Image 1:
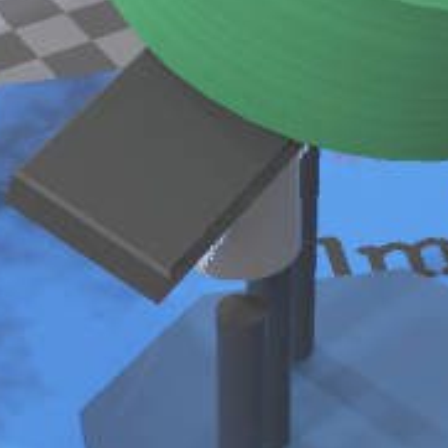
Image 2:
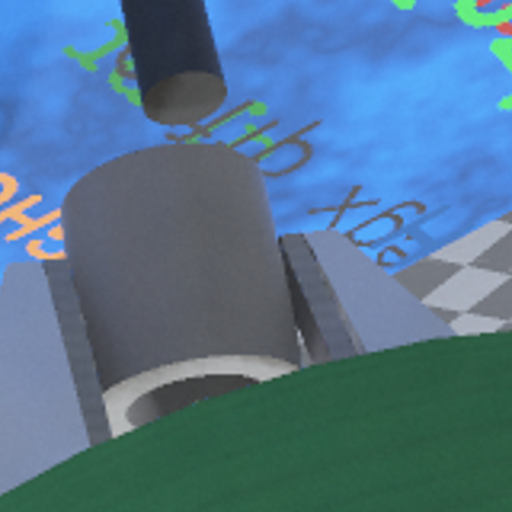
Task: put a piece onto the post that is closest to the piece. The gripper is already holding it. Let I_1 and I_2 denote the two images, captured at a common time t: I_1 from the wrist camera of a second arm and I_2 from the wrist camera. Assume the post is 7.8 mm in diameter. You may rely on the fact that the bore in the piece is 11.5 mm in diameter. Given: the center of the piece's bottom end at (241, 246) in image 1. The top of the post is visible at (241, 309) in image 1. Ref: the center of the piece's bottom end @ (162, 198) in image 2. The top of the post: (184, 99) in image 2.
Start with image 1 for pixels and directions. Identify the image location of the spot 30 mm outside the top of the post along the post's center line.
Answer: (241, 148)
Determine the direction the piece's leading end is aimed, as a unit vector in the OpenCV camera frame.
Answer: [0.09, 0.75, 0.65]
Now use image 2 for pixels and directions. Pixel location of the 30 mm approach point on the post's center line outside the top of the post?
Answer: (249, 393)
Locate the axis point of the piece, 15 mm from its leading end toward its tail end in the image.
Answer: (188, 351)
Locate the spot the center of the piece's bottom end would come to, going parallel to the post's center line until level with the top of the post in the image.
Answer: (145, 116)
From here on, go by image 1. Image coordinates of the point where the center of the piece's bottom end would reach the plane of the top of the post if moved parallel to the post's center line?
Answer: (241, 292)
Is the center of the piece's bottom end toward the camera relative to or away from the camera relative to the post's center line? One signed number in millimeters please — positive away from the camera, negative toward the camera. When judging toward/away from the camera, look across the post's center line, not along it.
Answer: 3.9
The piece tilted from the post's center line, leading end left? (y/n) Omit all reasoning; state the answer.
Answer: no
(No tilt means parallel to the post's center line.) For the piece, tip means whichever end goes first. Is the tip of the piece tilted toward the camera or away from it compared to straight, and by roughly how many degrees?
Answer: Toward the camera, 2°
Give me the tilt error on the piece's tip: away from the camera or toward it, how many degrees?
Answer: Toward the camera, 2°
